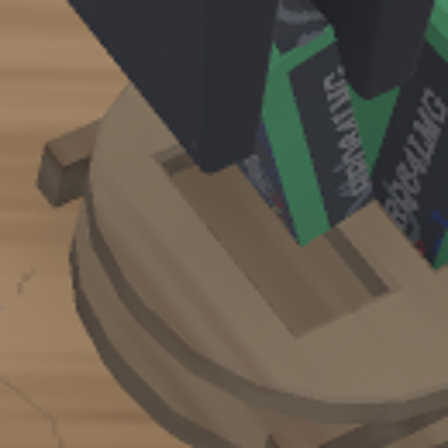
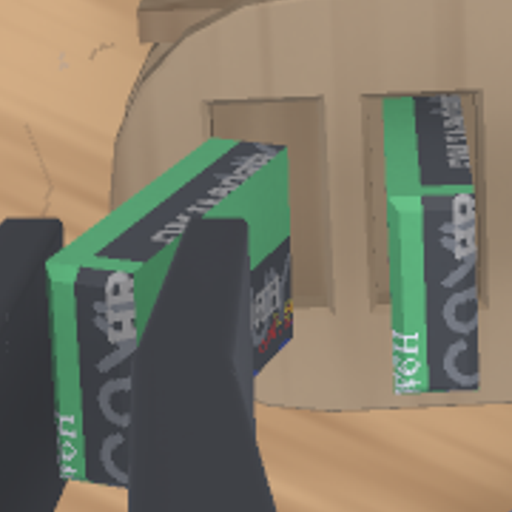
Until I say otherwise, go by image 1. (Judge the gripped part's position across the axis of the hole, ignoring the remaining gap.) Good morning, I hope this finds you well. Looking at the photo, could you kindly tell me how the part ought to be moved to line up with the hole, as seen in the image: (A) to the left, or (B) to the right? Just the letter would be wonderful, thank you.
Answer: B

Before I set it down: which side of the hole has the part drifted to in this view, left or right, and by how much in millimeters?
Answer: Left, 1.4 millimeters

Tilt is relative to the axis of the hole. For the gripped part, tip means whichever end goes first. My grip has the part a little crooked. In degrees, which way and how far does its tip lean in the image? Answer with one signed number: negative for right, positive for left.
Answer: -15°

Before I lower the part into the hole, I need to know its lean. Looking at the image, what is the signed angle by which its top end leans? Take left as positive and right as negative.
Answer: 15°

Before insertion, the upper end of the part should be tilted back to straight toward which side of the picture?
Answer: Right

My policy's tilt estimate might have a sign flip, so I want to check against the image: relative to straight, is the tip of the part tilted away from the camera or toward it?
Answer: The tip is tilted away from the camera.

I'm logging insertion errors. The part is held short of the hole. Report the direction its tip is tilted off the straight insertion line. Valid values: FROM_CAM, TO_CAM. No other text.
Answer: FROM_CAM
